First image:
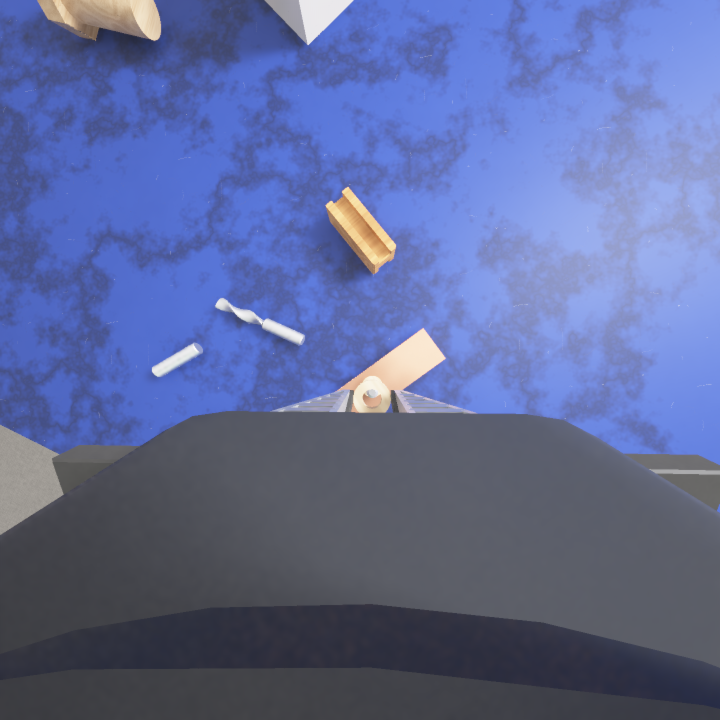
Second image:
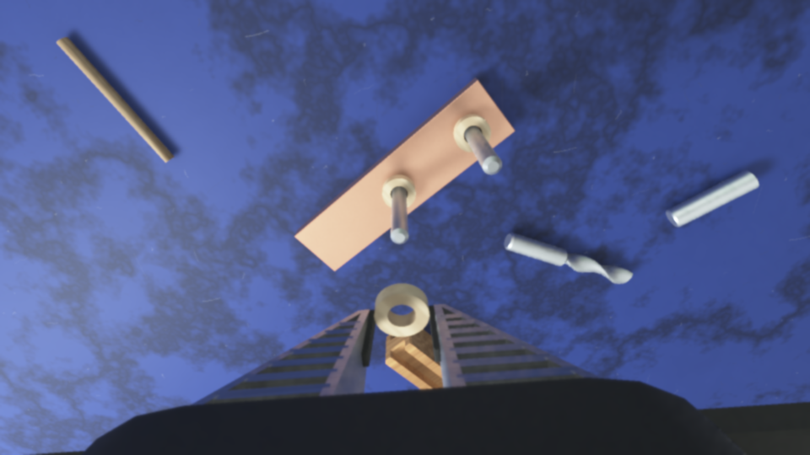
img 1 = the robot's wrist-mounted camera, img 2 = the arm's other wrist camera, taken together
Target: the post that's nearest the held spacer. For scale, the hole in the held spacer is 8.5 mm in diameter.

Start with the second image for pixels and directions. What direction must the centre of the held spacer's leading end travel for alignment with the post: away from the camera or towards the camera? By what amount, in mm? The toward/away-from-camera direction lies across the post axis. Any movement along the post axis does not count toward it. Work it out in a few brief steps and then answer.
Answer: Leading end at (401, 304), post at (399, 238)
Gap along the axis ≈ 38.2 mm
Pushed straight on, it lands at (400, 241)
Its miss has a component of 3.8 px away from the camera
Scale that way ≈ 2.21 px/mm
Offset = 3.8 / 2.21 = 1.7 mm
Answer: 1.7 mm towards

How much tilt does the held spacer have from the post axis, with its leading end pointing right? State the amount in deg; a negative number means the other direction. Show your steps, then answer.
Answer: Leading end at (401, 304)
10 mm back along its center line: (402, 326)
If it were straight, that would be at (402, 326)
The difference has a component of 0.0 px right
At about 3.5 px/mm, that's 0.0 / 3.5 = 0.0 mm
Its back end leans asin(0.0 / 10) = 0° that way
Answer: 0
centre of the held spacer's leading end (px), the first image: (372, 397)
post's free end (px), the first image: (372, 392)
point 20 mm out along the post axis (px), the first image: (372, 396)
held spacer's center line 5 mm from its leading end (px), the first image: (372, 398)
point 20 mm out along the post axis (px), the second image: (400, 266)
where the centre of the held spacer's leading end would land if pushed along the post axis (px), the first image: (372, 389)
